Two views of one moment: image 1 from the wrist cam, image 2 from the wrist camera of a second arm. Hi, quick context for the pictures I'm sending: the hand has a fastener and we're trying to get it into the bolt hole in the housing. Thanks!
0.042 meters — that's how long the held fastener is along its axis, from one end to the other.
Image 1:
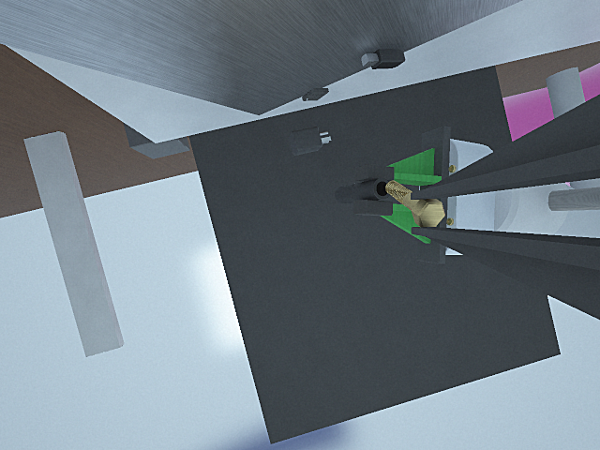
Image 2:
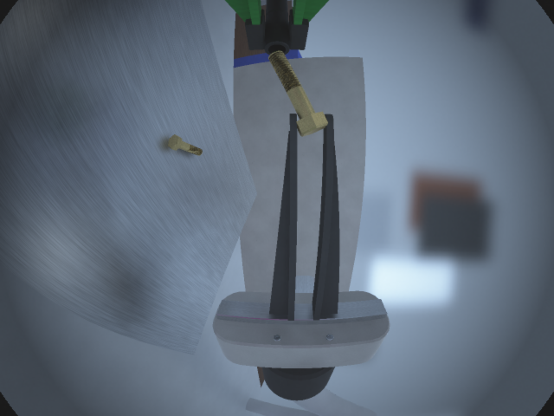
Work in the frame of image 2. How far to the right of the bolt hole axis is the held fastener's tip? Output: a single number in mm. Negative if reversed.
-1
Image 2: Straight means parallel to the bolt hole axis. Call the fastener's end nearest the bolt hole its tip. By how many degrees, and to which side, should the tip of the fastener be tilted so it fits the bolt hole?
24° to the right
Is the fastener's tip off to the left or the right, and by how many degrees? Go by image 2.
The left, 24°
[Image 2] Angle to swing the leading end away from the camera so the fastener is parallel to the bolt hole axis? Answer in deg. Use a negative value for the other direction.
7
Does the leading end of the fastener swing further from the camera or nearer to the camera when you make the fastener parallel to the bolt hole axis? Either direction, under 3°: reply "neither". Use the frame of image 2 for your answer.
Further
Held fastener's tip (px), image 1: [391, 186]
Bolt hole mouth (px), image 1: [382, 188]
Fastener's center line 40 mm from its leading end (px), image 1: [429, 213]
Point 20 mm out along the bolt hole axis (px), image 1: [404, 185]
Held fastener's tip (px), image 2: [275, 55]
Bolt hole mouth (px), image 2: [277, 49]
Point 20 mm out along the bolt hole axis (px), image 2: [277, 80]
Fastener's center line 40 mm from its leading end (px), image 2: [312, 126]
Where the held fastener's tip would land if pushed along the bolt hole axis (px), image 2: [275, 47]
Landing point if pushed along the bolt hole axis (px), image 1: [385, 187]
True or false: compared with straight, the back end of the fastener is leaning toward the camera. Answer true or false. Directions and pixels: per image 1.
true
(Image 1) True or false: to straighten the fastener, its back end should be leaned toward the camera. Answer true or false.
false
